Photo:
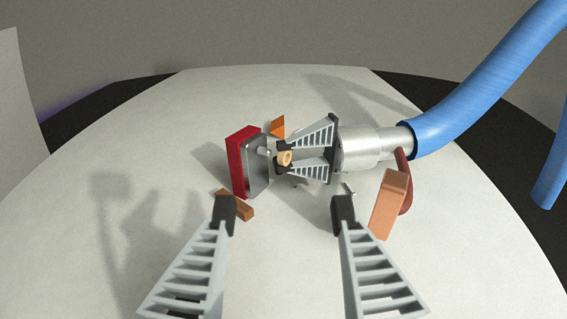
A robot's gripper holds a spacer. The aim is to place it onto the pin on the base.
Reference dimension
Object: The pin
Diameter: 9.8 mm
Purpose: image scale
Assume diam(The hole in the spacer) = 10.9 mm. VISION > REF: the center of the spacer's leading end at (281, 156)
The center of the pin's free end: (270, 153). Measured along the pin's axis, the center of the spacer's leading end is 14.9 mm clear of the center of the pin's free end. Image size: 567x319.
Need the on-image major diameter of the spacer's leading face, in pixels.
17 px

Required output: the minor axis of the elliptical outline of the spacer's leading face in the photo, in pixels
8 px

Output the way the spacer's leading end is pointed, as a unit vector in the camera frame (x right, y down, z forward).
[-0.85, -0.25, 0.46]

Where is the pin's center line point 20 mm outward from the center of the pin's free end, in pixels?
(284, 158)

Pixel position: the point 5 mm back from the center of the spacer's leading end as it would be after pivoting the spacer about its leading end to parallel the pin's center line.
(285, 157)

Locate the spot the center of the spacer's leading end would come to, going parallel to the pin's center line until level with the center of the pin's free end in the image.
(271, 152)

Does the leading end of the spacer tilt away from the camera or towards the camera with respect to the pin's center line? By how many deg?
0°

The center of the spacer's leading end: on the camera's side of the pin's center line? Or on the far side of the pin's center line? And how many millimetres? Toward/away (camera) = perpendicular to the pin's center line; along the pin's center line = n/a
Unclear from this view: somewhere between 3.0 mm to the camera's side and 7.0 mm to the far side. A closer look or another angle would help.
